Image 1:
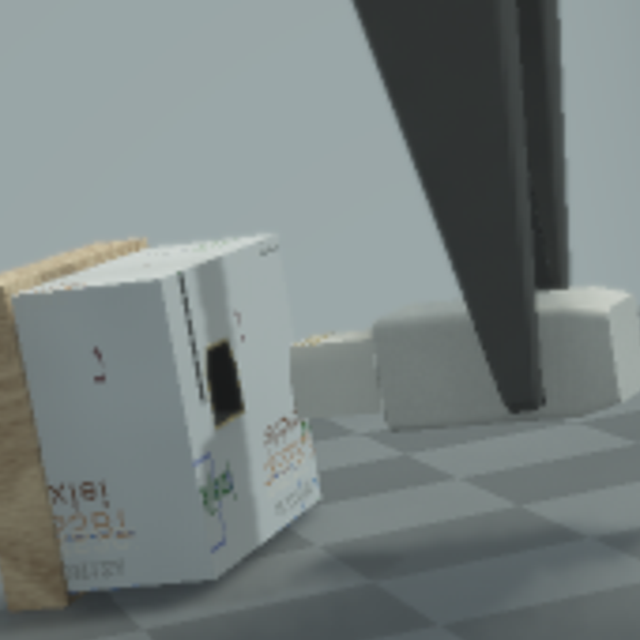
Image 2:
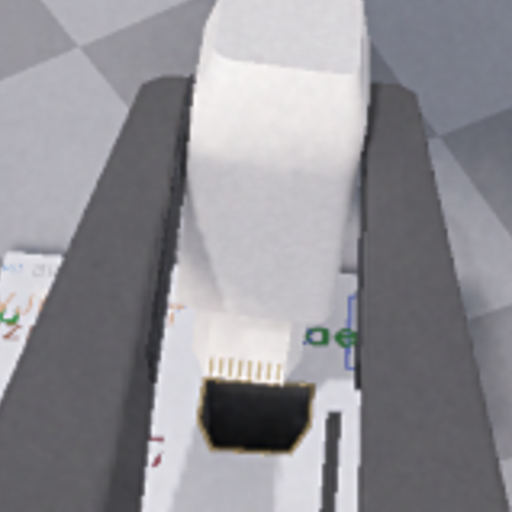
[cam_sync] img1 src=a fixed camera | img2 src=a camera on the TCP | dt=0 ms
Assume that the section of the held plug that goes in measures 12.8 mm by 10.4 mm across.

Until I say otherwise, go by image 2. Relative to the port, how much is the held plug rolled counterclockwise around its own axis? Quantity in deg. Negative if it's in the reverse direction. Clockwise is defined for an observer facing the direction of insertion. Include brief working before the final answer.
Across its tip, its midline runs from (192, 341) to (300, 354)
Matched to the port, that would run from (192, 340) to (300, 354)
So it's rolled about 1° counterclockwise
So: 1

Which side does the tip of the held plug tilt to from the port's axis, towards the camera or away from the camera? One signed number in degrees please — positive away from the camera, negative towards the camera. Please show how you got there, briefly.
If it were straight, the held plug would be seen about 41° from end-on
It's seen about 40° from end-on
Its rear end leans 41 - 40 = 1° towards the camera, so its tip points away from the camera
So: 1

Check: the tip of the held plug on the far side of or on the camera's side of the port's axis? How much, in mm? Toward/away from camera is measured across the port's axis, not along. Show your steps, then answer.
Image 2: tip at (246, 347), port at (254, 416)
Image 1: tip at (307, 375), port at (223, 381)
Let g be the gap along the axis, d the offset away from image 2's camera, and s the offset to the right in image 2
s ≈ -0.5 mm
In image 2 it looks 8.3 mm out along the axis: 0.62 g + 0.78 d = 8.3
In image 1 it looks 12.2 mm out along the axis: 0.94 g + 0.09 d - 0.32 s = 12.2
Solving: g = 12.8 mm, d = 0.5 mm
So: 0.5 mm to the far side

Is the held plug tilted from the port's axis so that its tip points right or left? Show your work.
Tip at (246, 347)
30 mm back along its center line: (270, 167)
If it were straight, that would be at (236, 164)
The difference has a component of 33.9 px right
At about 9.44 px/mm, that's 33.9 / 9.44 = 3.6 mm
Its rear end leans asin(3.6 / 30) = 7° that way, so its tip points left
So: left

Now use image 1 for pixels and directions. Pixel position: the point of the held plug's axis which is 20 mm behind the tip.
(433, 364)

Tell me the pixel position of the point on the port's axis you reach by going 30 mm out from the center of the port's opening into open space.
(419, 361)

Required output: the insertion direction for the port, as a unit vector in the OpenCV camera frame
[-0.98, 0.08, 0.17]

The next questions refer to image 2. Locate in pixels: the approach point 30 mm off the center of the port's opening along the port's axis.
(245, 250)

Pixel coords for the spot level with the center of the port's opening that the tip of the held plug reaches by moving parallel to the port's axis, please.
(250, 413)

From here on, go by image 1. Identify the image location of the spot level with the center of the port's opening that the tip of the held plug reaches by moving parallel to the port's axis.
(225, 384)

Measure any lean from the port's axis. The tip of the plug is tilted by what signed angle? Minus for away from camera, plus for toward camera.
-7°

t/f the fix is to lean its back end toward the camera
false
